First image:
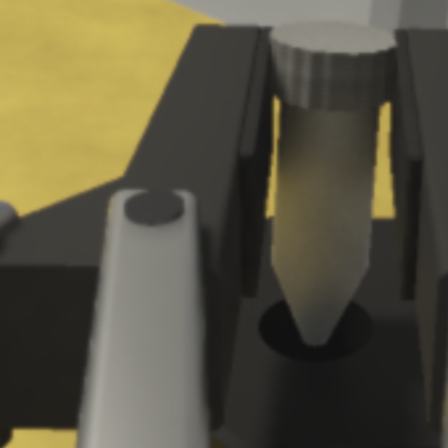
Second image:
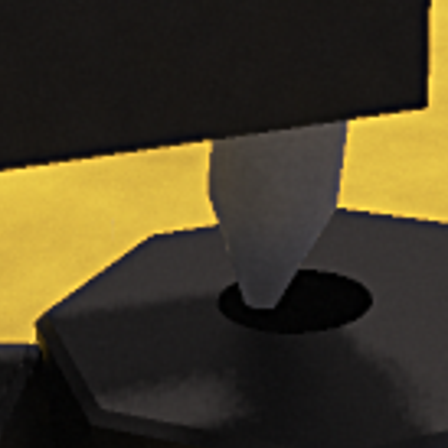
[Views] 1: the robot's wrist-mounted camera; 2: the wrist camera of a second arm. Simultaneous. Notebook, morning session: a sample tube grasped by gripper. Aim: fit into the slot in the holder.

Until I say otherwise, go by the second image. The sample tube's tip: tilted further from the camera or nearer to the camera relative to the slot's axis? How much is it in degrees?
0°
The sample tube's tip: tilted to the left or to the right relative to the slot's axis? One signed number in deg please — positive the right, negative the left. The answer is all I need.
-8
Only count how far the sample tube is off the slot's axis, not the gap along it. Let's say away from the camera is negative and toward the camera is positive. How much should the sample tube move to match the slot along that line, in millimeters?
-1.0 mm
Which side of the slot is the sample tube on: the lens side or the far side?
the lens side
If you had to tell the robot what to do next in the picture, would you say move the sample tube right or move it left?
I'd say move it right.
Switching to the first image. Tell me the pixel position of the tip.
(314, 339)
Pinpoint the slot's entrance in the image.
(316, 325)
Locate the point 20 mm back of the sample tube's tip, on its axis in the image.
(324, 185)
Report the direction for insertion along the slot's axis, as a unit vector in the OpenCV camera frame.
[-0.03, 0.90, 0.43]
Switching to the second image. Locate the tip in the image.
(260, 302)
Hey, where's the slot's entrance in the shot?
(295, 300)
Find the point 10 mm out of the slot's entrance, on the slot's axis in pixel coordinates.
(292, 196)
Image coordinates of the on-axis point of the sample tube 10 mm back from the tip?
(272, 198)
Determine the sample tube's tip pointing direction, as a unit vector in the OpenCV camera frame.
[-0.13, 0.87, 0.47]
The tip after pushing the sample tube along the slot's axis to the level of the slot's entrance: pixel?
(260, 305)
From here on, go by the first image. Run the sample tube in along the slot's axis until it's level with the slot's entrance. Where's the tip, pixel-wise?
(314, 342)
